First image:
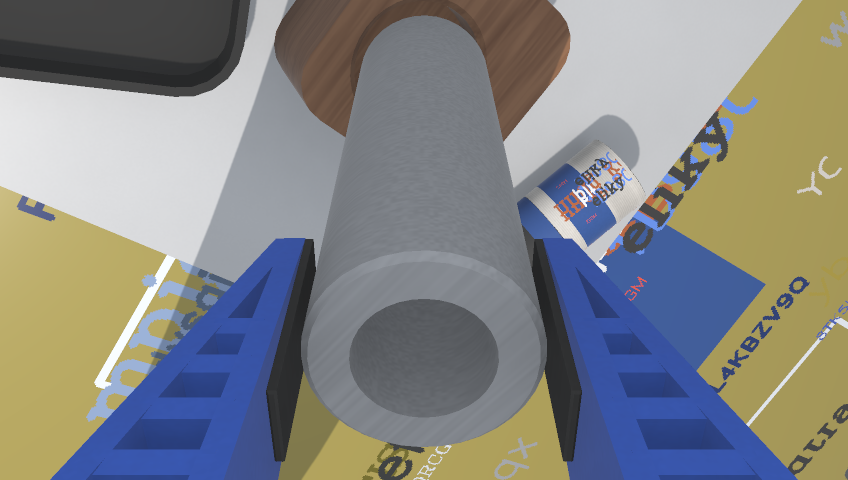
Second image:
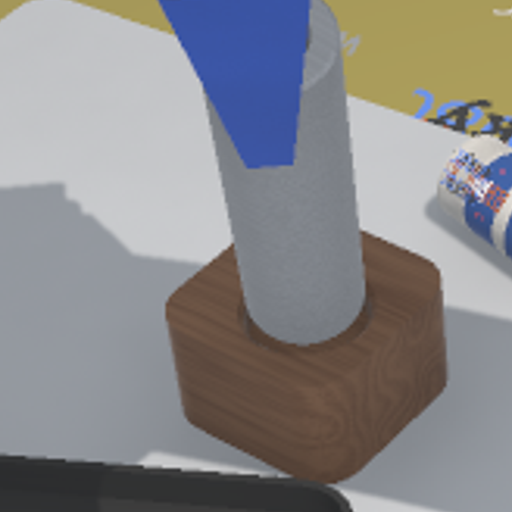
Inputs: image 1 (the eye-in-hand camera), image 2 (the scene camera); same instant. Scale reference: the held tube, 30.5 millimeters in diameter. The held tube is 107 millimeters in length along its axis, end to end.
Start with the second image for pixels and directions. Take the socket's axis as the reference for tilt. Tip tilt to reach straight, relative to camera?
19.9° toward the camera.

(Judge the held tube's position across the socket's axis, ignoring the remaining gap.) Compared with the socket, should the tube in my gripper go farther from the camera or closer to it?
It should go farther from the camera.

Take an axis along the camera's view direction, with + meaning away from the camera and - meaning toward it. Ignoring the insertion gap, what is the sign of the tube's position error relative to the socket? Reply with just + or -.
-
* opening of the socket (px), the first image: (420, 70)
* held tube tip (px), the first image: (424, 79)
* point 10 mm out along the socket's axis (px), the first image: (434, 82)
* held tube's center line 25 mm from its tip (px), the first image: (424, 117)
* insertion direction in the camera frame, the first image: [-0.34, -0.47, 0.82]
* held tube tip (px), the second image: (304, 291)
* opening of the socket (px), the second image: (306, 307)
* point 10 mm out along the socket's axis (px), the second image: (303, 278)
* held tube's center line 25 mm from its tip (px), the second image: (297, 240)
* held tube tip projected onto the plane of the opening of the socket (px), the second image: (307, 311)
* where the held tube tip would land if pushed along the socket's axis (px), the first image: (414, 71)

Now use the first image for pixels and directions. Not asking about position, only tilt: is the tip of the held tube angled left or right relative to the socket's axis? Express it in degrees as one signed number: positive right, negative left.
19.9
